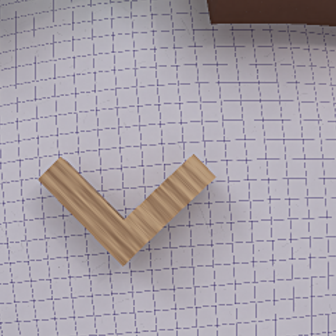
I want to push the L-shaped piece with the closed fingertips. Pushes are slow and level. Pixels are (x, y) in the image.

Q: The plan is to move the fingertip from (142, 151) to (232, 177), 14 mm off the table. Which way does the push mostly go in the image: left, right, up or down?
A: right

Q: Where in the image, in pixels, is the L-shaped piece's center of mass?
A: (126, 205)

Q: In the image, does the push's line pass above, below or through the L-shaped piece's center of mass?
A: Above it

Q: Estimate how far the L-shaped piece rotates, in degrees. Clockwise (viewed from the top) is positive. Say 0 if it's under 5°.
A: 20
